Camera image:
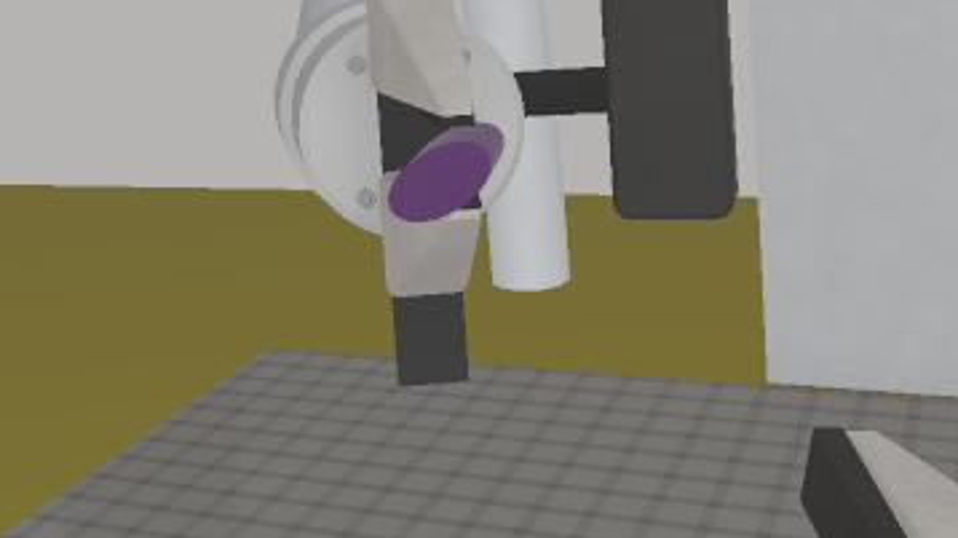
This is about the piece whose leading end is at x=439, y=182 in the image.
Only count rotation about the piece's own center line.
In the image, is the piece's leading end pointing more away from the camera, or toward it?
Toward
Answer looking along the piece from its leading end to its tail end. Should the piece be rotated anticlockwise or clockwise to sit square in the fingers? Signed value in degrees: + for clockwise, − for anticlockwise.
28
